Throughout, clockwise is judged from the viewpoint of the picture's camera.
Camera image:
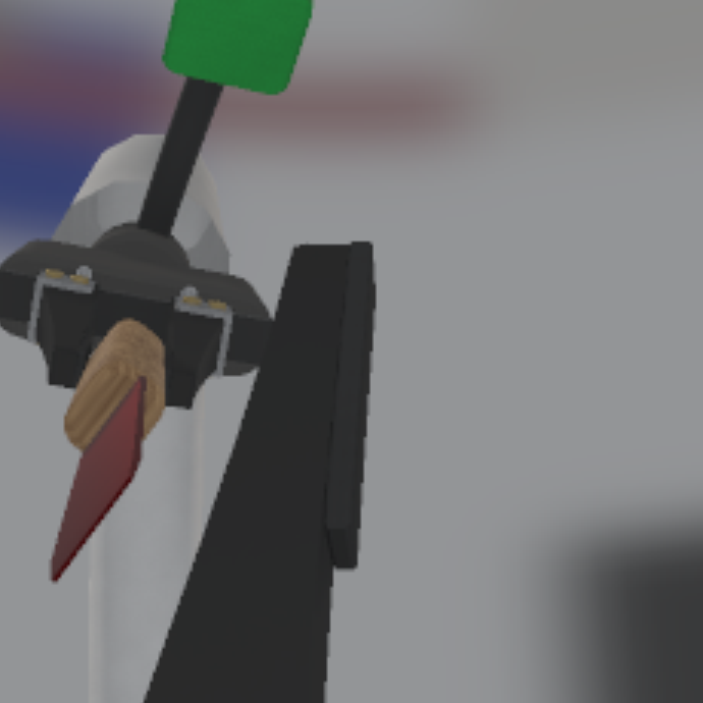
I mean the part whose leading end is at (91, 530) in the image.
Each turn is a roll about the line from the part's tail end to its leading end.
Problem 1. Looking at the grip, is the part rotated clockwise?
Yes
